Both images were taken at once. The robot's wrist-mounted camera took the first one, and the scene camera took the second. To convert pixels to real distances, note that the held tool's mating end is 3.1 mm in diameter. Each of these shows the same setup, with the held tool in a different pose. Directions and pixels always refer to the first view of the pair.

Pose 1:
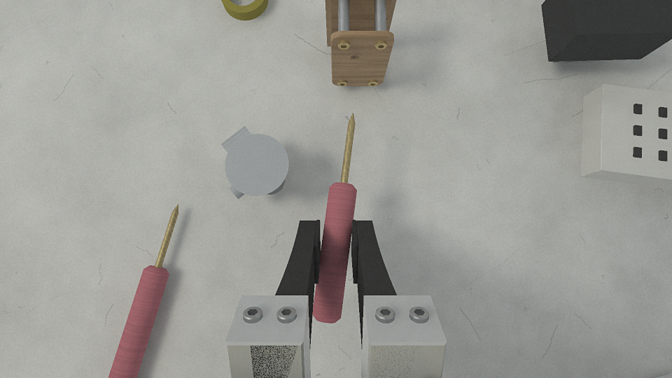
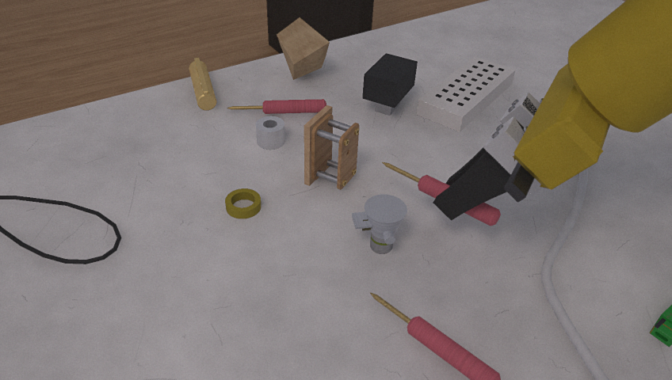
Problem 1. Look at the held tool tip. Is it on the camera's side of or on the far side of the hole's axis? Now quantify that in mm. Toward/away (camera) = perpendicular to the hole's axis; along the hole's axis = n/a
2.9 mm to the camera's side
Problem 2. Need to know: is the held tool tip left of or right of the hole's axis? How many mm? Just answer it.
1.2 mm left
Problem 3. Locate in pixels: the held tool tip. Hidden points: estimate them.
[353, 113]
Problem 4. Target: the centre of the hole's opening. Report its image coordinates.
[355, 58]

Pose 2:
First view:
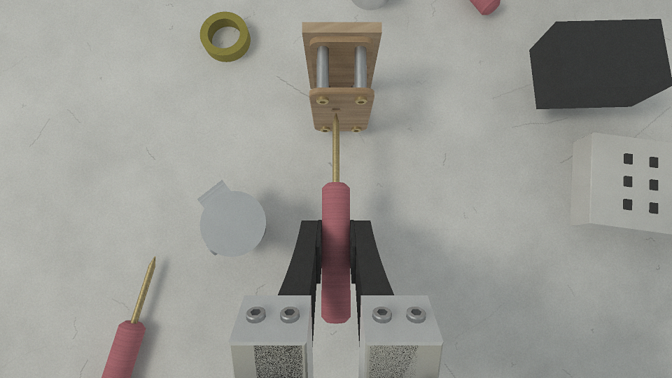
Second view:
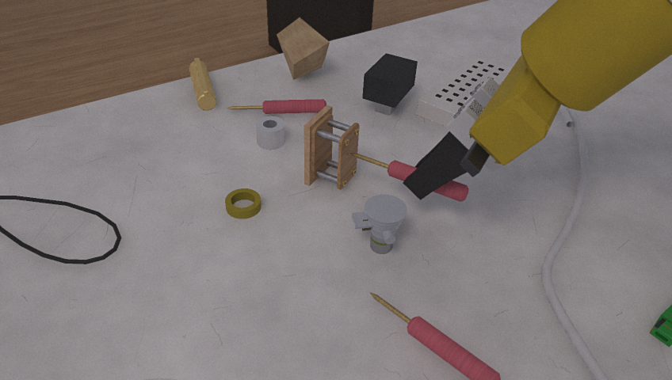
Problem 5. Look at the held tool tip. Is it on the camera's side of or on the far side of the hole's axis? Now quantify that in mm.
0.0 mm
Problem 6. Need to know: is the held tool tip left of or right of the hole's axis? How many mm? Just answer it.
0.0 mm
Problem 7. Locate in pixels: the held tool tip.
[336, 113]
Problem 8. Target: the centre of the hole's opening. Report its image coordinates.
[336, 110]

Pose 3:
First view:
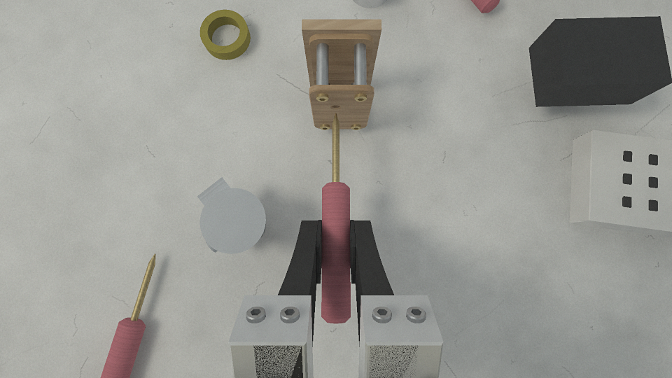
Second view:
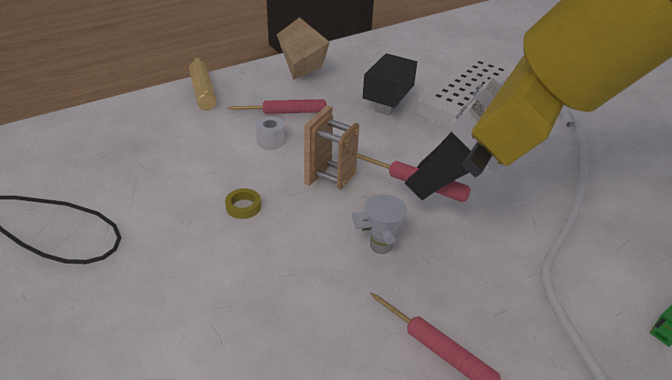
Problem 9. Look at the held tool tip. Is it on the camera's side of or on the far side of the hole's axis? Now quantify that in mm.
0.0 mm
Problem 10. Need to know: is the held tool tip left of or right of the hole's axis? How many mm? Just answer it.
0.0 mm
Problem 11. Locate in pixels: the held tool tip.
[335, 113]
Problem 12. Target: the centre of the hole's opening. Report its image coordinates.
[335, 107]

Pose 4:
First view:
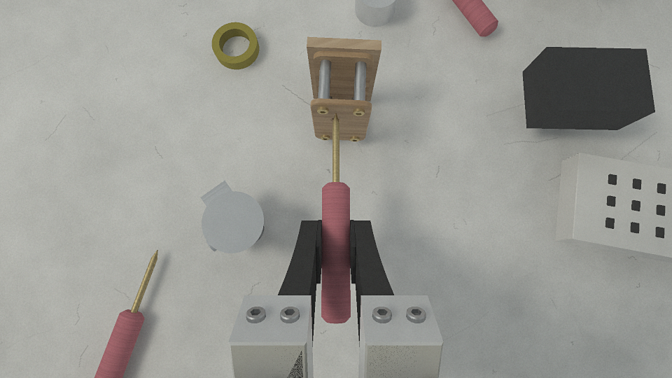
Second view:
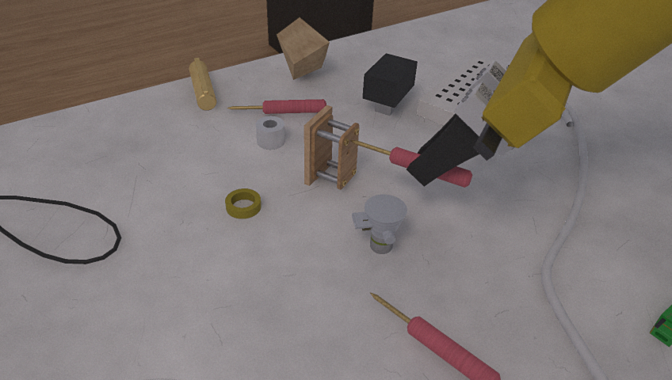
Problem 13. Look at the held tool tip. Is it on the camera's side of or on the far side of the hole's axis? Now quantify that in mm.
10.7 mm to the camera's side
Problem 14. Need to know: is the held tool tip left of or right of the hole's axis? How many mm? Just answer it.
0.1 mm right
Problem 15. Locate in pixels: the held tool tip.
[336, 113]
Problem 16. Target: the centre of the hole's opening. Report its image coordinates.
[335, 120]
